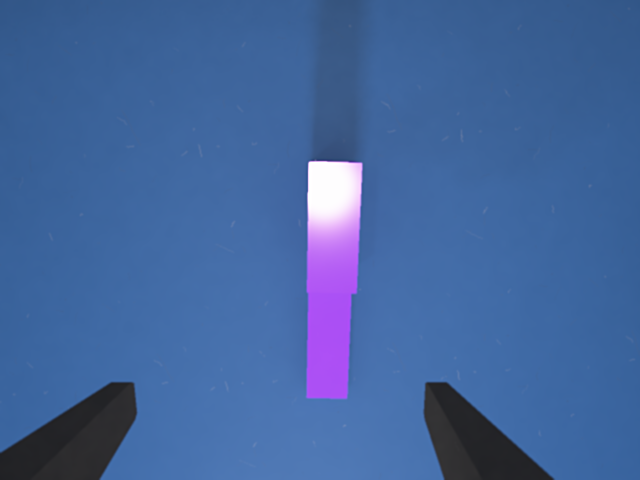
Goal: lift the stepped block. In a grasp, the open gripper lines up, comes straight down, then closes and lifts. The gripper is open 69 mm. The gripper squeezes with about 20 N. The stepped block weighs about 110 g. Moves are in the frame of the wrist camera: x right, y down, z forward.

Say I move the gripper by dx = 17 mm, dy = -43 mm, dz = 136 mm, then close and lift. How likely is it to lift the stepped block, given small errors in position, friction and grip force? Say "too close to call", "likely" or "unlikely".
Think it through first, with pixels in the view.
Open fingertips: (271, 230) and (393, 230)
Their height above the table: 32 mm
Way in: clear.
The fingers overlap it by 16 mm from their tips.
Width at the pads: 26 mm
Once gripped, the pads press on it head-on.
Weight: about 110 g
Center of mass: (331, 254), 17 mm horizontally from the middle of where it's gripped
The pads can hold that.
Answer: likely

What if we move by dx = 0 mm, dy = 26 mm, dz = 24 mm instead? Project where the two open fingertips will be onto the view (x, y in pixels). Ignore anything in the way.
(171, 453) and (403, 453)

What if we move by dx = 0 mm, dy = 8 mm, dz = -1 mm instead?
(134, 433) and (425, 433)
